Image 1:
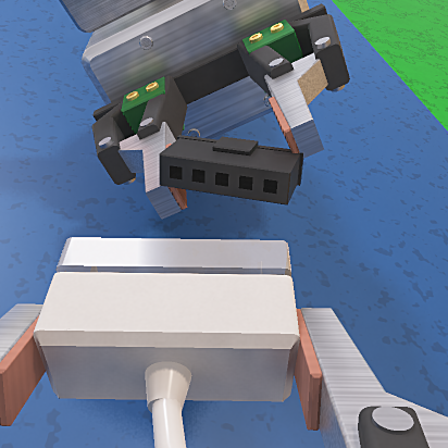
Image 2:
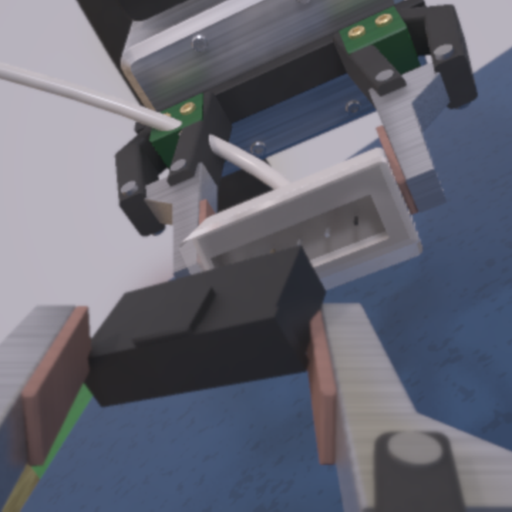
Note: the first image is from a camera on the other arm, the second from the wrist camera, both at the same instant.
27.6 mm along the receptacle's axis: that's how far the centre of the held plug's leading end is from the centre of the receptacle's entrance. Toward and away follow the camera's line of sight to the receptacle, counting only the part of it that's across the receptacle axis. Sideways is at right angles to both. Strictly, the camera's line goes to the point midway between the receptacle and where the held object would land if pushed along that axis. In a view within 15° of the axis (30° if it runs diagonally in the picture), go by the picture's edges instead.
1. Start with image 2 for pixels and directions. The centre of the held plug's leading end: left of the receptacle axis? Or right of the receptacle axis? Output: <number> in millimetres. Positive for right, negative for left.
-9

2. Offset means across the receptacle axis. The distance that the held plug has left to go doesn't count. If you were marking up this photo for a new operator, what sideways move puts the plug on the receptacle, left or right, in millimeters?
Right, 9 mm

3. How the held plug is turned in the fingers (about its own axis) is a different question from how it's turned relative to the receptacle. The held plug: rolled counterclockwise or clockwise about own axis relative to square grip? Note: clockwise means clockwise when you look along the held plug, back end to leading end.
Counterclockwise

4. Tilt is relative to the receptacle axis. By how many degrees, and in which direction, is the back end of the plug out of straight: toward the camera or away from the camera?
22°, away from the camera
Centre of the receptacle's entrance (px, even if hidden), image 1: (179, 273)
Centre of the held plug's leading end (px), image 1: (221, 179)
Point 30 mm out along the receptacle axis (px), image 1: (188, 186)
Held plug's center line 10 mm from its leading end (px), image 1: (232, 166)
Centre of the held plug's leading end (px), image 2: (220, 291)
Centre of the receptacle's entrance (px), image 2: (297, 248)
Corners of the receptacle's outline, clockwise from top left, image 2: (210, 258), (370, 194), (389, 238), (229, 300)
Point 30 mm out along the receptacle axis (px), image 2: (279, 300)
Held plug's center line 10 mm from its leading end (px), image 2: (196, 334)
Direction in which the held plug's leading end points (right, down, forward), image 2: [0.29, -0.47, 0.84]
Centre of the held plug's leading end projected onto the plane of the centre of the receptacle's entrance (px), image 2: (249, 245)
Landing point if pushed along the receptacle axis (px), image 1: (220, 259)

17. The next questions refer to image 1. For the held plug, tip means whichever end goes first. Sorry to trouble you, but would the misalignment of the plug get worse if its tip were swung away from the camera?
No
